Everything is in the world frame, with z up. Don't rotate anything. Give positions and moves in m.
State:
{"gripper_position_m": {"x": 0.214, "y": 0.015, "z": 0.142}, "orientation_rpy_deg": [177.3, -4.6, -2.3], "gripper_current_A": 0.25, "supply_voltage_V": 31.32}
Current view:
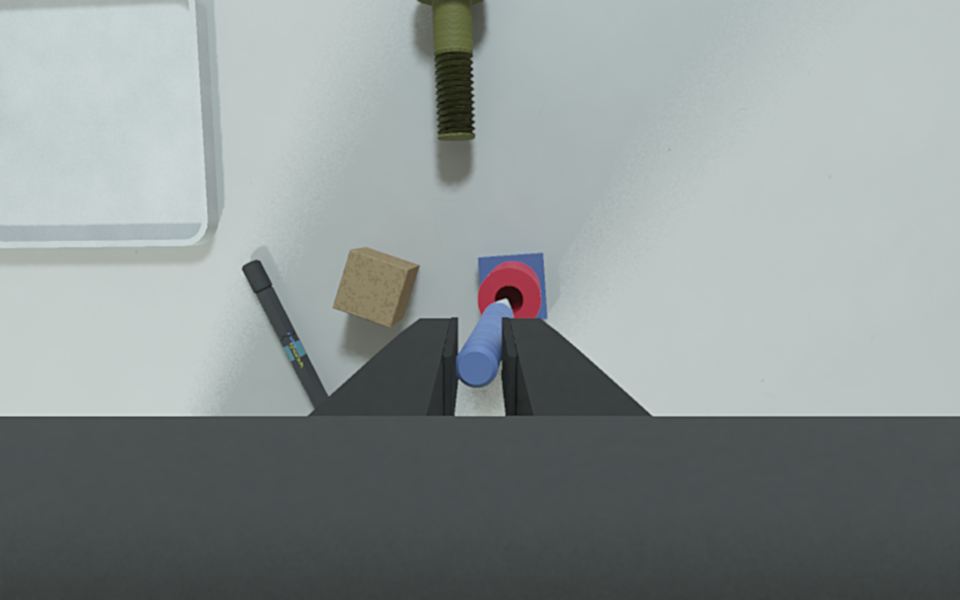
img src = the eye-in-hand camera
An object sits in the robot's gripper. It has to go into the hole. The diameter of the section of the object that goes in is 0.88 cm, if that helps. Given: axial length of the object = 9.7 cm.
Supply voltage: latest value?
31.32 V

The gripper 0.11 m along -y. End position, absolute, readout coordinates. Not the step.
{"x": 0.214, "y": -0.095, "z": 0.142}
